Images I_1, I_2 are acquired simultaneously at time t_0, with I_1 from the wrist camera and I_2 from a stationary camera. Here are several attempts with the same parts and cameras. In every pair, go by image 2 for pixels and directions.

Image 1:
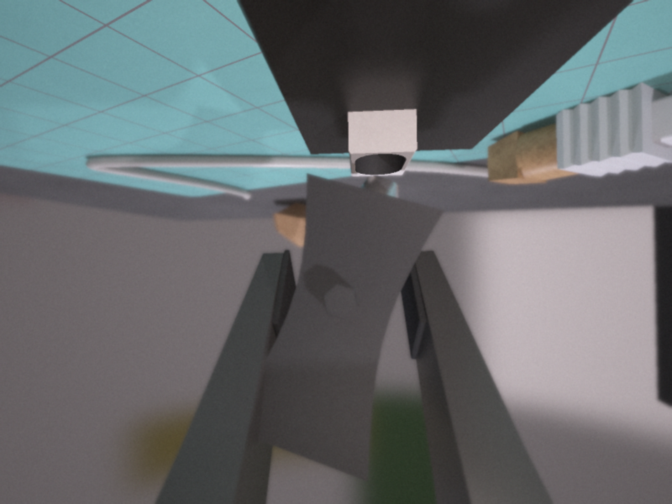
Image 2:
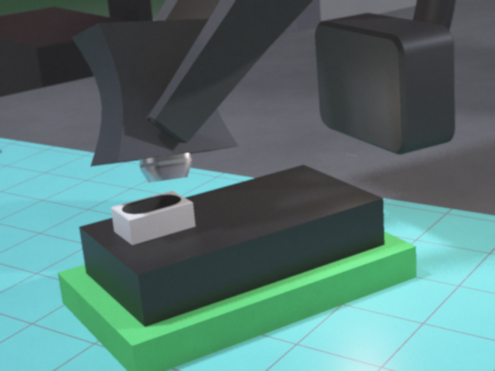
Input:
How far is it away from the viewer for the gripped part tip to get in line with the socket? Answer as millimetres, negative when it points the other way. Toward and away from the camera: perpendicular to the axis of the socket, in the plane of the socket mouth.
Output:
-3
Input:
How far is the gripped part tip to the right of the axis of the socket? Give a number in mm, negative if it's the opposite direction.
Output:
6
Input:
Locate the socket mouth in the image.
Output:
(151, 204)
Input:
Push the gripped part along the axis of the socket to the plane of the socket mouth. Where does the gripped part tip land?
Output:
(170, 199)

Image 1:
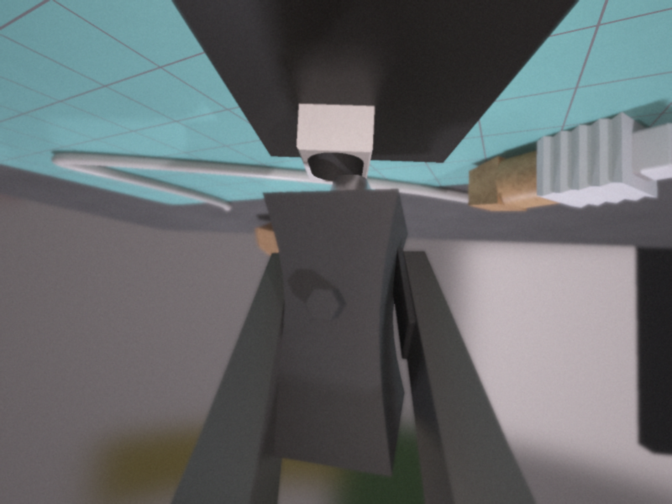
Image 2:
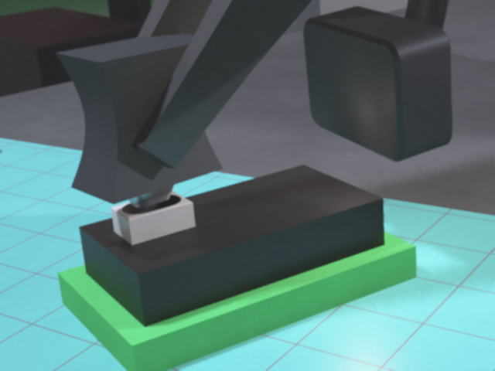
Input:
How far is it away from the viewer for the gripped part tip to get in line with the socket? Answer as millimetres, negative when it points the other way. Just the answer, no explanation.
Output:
4
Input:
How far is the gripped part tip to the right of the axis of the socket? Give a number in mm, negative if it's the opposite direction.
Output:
0
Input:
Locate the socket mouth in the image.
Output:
(151, 204)
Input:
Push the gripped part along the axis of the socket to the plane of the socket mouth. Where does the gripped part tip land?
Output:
(151, 209)

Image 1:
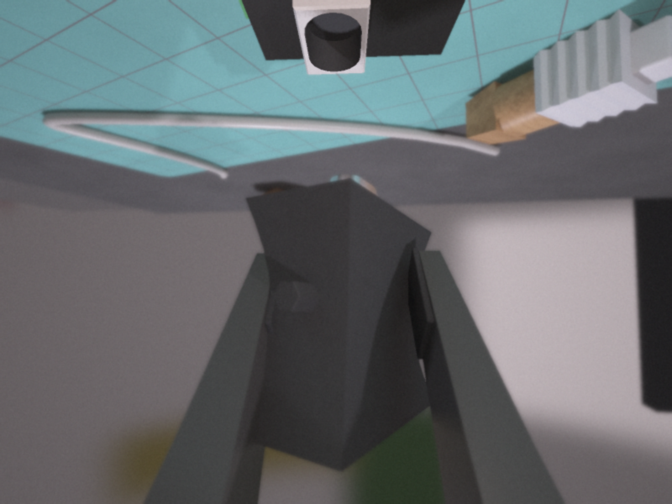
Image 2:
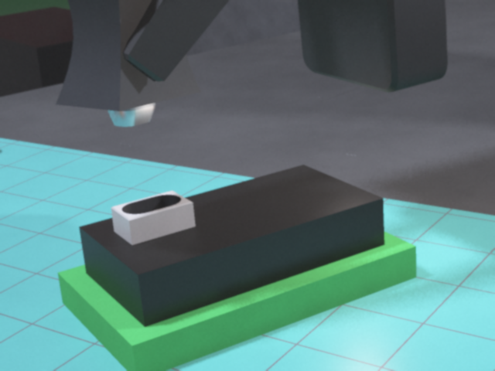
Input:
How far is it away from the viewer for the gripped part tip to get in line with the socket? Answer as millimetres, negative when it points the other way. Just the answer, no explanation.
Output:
5
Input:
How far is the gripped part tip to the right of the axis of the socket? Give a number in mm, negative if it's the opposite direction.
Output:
-3
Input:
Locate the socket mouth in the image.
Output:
(151, 204)
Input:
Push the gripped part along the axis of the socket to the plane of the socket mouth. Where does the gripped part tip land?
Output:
(143, 211)

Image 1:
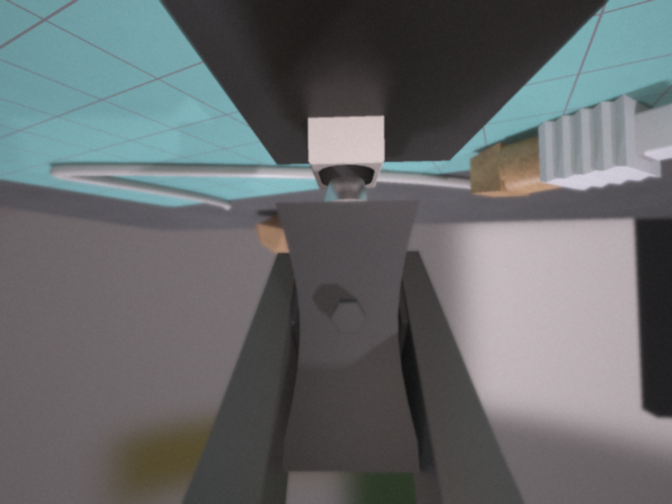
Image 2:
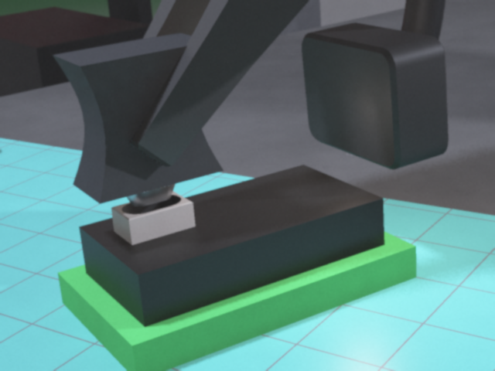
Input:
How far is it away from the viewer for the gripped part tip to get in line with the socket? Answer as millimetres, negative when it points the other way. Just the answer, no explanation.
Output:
0
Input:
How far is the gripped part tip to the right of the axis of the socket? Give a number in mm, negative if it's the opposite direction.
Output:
0
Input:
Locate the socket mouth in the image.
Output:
(151, 204)
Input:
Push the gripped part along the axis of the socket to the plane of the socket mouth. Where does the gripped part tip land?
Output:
(151, 204)
